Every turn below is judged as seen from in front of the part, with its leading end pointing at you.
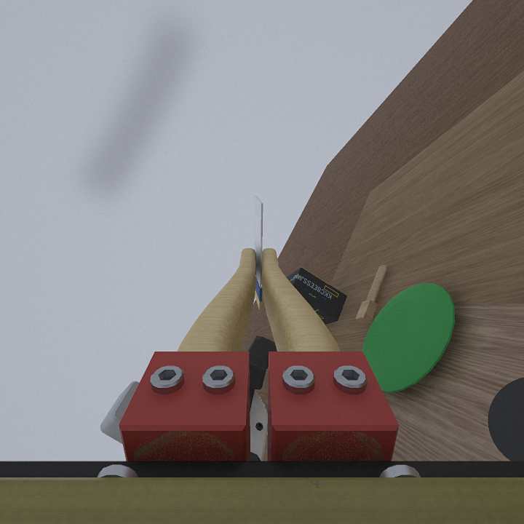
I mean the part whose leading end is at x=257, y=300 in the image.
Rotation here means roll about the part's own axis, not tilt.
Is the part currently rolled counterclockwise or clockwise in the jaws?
clockwise
